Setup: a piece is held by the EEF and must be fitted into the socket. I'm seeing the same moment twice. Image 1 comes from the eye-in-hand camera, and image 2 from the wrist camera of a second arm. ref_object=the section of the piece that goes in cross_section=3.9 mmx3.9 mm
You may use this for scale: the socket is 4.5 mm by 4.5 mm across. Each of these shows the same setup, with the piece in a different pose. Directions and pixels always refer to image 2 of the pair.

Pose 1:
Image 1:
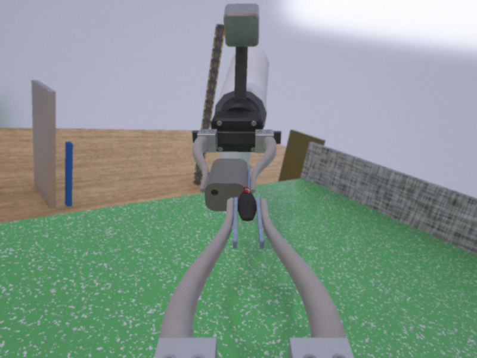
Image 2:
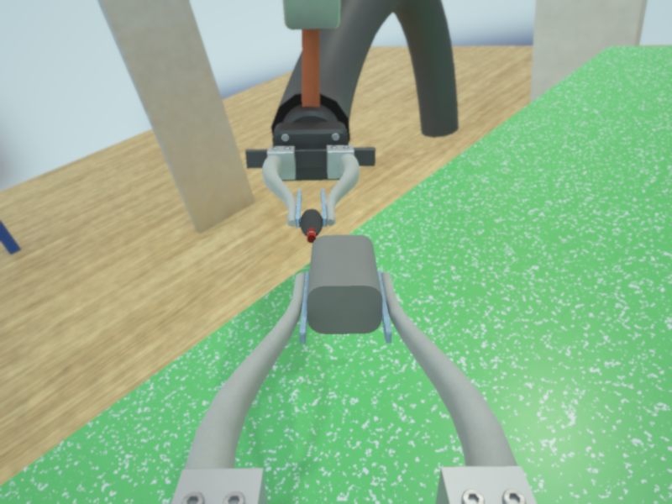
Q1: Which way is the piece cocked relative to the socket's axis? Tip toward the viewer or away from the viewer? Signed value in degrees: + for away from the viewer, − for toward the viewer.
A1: -1

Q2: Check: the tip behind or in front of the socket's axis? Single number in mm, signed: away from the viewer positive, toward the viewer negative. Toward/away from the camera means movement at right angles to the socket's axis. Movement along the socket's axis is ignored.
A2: -4.0

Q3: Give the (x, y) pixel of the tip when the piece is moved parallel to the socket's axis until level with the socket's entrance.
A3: (311, 241)

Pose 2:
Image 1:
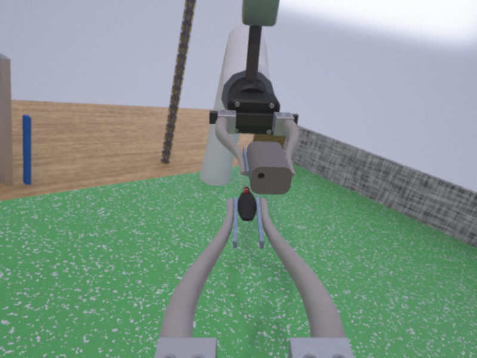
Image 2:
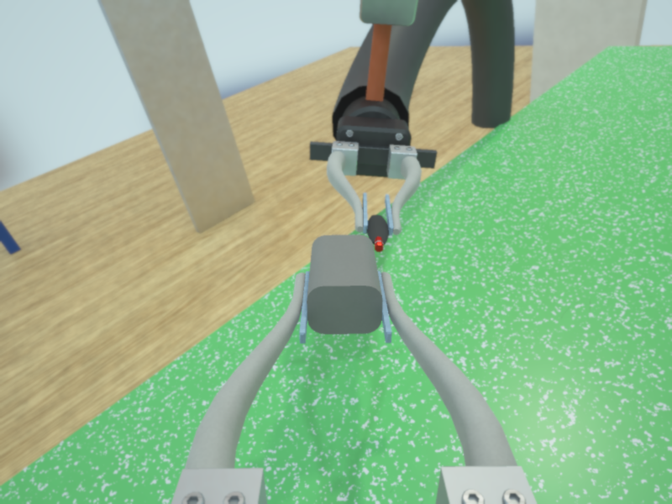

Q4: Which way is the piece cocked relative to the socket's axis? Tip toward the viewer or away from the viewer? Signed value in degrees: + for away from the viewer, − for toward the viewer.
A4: 2

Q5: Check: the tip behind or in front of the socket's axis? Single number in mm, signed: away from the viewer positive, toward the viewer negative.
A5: 6.0

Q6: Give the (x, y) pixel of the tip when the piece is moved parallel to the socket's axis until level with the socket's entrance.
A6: (381, 258)
